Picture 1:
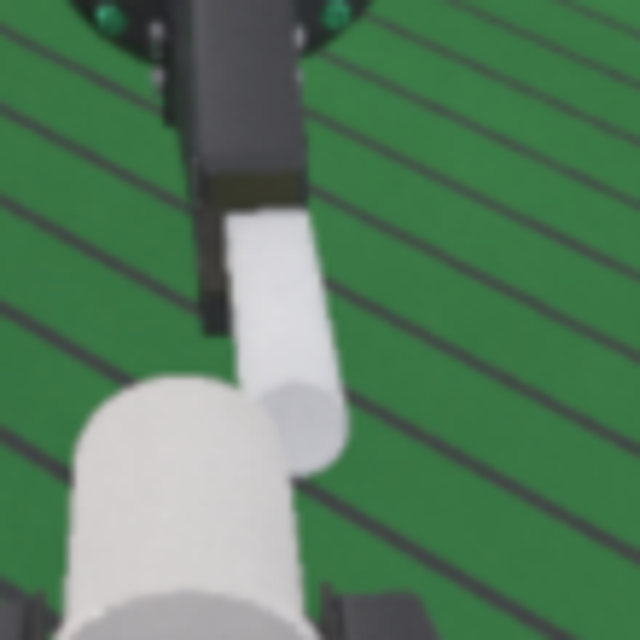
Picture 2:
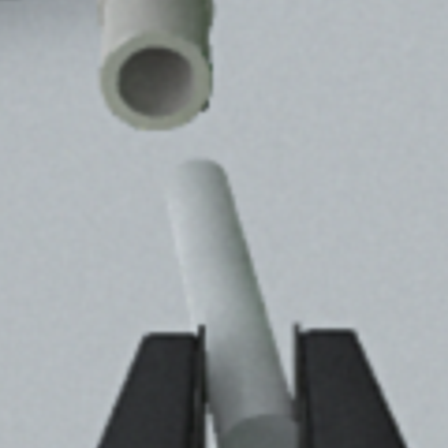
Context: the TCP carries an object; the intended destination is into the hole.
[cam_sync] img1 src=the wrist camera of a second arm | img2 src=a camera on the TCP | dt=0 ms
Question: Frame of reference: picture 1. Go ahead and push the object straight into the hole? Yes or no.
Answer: No. Swing the object's rear end 5° towards the camera, pivoting on its leading end. Move the object 10.6 mm left and 6.3 mm towards the camera. Then push it straight in.
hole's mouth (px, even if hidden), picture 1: (181, 466)
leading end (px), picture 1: (295, 428)
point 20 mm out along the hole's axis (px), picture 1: (179, 350)
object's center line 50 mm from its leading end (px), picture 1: (269, 236)
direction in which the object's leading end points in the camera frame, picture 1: [0.03, 0.32, -0.95]
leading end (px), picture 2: (196, 186)
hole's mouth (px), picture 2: (156, 82)
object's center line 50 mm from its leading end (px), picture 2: (249, 401)
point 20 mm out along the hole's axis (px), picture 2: (156, 142)
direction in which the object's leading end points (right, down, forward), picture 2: [-0.19, -0.41, 0.89]
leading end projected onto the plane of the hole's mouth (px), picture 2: (193, 140)
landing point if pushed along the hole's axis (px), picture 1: (306, 517)
